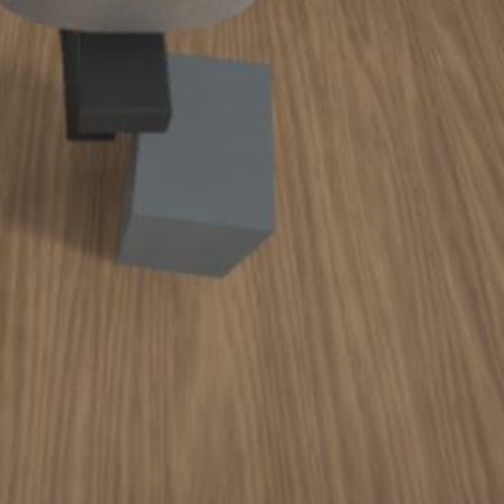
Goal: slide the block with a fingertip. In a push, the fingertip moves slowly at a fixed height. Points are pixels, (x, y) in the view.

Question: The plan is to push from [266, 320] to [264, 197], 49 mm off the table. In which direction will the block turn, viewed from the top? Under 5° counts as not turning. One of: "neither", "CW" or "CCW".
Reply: CCW
